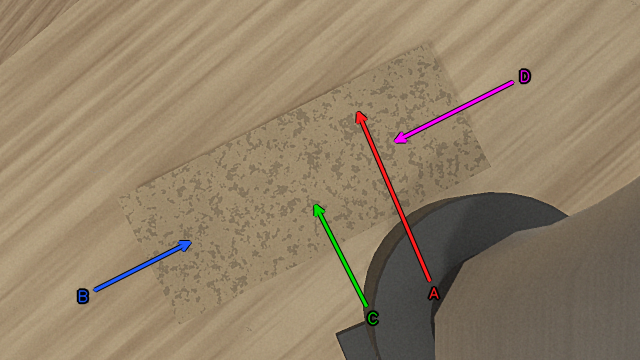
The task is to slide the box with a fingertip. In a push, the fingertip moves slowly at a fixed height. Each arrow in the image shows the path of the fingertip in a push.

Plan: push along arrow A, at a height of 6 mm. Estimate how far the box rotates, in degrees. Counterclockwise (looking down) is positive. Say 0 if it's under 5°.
32
